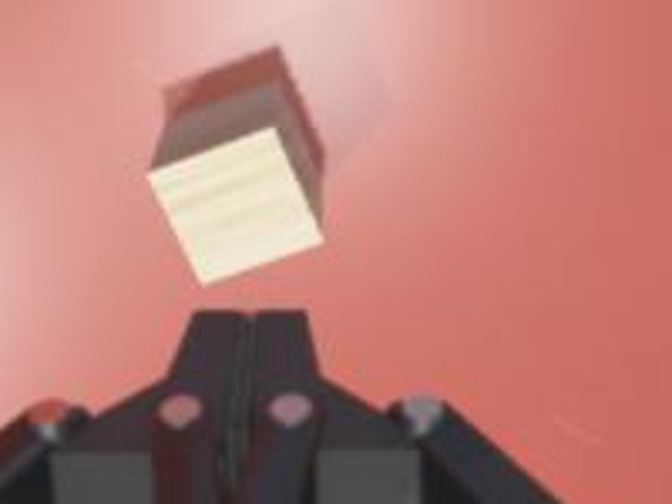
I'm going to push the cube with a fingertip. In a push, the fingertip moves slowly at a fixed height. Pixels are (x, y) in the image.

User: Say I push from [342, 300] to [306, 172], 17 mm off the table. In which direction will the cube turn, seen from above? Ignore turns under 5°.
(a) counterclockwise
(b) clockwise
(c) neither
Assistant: a
